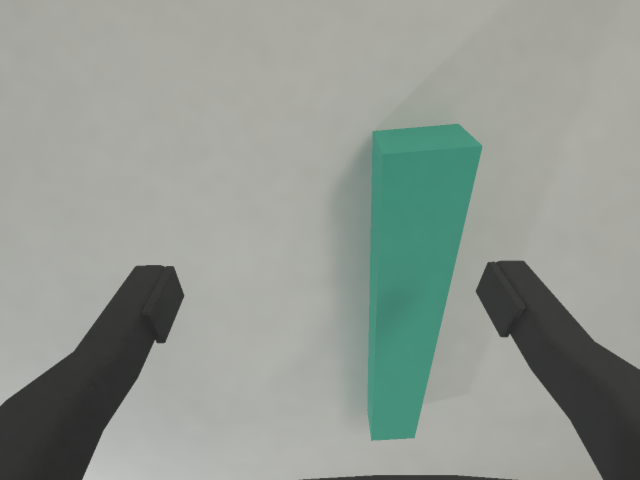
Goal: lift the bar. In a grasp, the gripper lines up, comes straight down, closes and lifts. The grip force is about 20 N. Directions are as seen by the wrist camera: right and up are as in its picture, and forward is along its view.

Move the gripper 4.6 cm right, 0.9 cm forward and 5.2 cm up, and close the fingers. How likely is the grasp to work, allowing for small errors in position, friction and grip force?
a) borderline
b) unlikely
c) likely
a

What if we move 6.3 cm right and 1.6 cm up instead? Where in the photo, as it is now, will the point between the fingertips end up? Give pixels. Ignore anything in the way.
[534, 227]

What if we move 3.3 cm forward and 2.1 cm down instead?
[328, 320]
